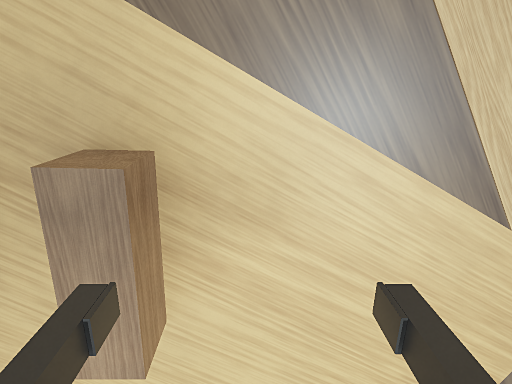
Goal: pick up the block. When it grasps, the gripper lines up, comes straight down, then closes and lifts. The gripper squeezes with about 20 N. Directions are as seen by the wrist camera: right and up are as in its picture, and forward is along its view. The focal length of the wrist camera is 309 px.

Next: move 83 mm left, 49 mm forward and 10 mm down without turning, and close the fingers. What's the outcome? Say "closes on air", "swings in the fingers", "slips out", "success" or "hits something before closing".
closes on air
